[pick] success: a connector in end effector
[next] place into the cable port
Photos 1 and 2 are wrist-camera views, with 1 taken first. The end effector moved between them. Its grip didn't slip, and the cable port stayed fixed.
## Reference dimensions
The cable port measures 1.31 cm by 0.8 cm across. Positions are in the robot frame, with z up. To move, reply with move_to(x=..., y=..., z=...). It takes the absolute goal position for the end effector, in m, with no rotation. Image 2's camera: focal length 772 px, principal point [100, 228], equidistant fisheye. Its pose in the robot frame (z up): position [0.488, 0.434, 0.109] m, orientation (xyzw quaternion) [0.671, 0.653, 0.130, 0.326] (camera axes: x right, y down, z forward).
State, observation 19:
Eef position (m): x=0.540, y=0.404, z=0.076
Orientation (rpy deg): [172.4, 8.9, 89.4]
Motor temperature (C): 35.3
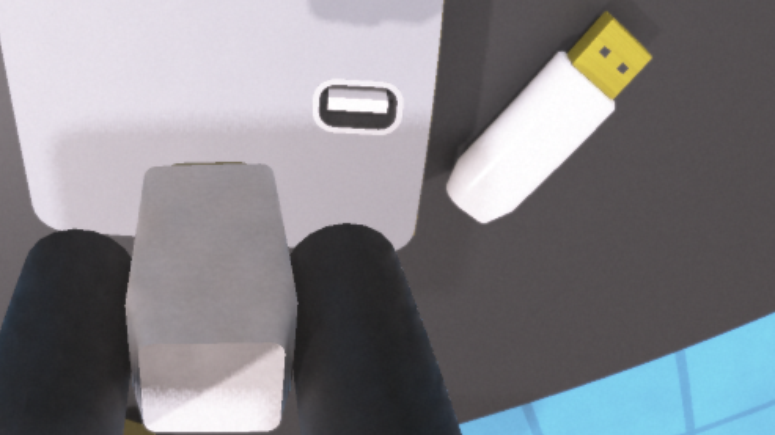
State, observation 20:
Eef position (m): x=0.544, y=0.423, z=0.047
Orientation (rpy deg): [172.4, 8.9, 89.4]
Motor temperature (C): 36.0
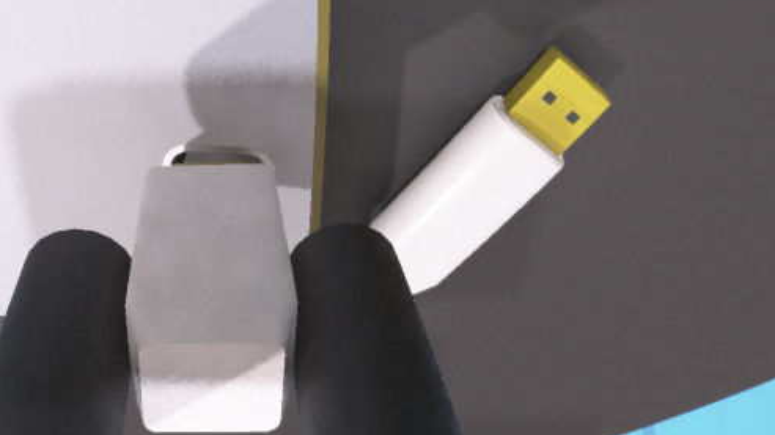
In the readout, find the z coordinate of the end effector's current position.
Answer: 0.047 m
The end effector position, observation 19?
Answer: x=0.540, y=0.404, z=0.076
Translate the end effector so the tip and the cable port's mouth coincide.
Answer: move_to(x=0.545, y=0.424, z=0.044)
